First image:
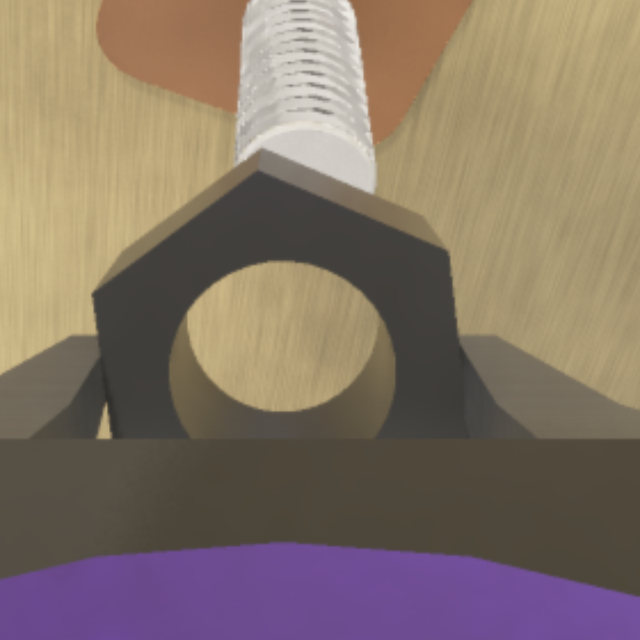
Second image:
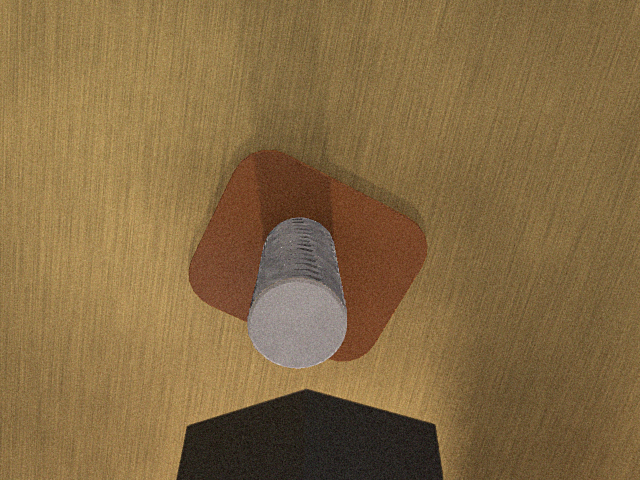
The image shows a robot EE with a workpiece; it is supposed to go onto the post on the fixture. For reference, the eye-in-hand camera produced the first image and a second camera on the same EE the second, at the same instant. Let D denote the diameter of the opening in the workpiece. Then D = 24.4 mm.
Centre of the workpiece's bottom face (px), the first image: (282, 318)
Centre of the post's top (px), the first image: (304, 185)
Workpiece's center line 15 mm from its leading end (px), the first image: (282, 356)
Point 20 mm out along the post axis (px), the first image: (307, 269)
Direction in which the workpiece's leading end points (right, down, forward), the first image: [0.00, -0.06, 1.00]
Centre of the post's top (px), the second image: (297, 325)
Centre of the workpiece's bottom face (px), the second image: (313, 453)
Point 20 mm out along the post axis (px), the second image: (296, 372)
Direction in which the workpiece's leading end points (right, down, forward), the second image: [0.01, -0.71, 0.70]
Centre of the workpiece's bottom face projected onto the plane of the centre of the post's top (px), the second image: (310, 349)
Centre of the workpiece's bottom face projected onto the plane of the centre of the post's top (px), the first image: (282, 155)

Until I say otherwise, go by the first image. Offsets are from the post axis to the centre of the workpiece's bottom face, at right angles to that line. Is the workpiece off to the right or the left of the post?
It's off to the left.

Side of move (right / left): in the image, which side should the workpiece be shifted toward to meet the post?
Right

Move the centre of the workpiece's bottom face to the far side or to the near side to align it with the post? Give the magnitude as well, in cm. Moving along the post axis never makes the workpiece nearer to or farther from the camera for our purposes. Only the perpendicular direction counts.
0.59 cm to the far side

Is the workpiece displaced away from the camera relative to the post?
No

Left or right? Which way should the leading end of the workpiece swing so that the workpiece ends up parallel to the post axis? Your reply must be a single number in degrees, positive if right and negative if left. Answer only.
0

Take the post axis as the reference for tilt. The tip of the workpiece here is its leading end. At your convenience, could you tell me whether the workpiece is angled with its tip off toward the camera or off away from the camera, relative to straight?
Away

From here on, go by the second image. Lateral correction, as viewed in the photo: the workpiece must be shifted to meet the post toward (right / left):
Left
